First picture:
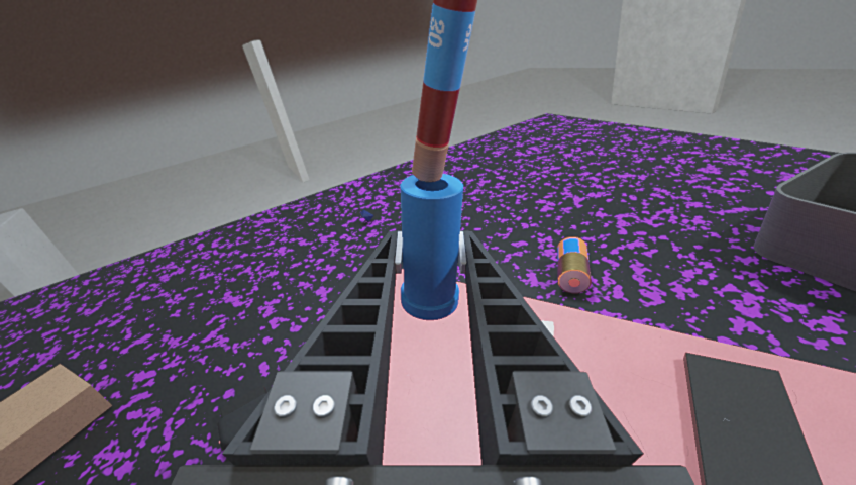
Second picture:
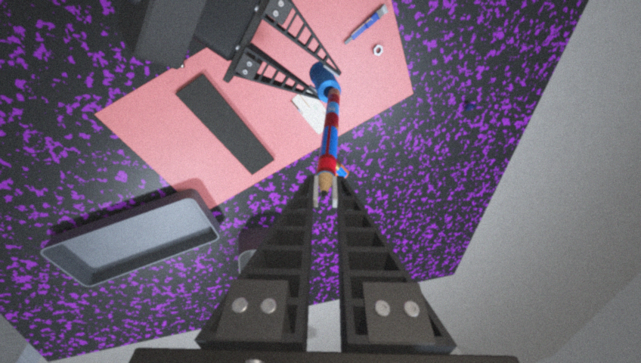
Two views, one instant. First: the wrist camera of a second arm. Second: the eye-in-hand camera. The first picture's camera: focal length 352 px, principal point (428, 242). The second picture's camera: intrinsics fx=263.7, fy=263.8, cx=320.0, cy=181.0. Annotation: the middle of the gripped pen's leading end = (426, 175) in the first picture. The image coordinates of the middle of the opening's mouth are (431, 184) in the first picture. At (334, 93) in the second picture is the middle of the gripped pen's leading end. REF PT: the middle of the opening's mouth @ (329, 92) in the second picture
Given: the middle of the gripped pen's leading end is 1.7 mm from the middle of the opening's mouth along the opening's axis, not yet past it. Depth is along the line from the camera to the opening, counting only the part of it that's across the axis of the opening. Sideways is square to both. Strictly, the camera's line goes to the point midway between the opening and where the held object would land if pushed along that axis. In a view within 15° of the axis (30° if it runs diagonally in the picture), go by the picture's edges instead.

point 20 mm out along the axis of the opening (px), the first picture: (432, 123)
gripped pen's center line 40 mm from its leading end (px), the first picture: (447, 47)
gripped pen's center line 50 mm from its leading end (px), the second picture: (331, 118)
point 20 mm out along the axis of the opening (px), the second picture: (333, 101)
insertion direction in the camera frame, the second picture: [-0.15, -0.64, 0.76]
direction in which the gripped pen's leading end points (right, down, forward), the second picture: [0.08, -0.64, 0.77]
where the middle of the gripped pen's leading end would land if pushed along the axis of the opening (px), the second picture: (333, 92)
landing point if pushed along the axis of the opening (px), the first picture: (426, 179)

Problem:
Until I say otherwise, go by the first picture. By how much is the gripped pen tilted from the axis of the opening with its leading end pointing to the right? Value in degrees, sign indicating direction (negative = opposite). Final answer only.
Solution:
-8

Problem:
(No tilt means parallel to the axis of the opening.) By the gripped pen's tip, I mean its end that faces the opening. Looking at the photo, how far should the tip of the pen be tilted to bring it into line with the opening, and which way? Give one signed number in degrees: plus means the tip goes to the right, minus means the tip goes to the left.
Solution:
8°

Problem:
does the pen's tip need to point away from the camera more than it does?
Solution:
no

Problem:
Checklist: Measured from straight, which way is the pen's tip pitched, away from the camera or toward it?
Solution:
The tip is pitched 11° away from the camera.

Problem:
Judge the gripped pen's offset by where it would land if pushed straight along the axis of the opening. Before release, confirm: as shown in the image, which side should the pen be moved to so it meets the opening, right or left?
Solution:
Right

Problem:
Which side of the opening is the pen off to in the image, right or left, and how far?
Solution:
Left, 1.7 mm

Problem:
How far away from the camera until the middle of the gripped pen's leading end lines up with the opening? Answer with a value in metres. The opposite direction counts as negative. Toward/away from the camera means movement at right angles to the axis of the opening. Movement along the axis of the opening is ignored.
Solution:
-0.0037

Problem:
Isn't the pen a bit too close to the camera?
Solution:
No
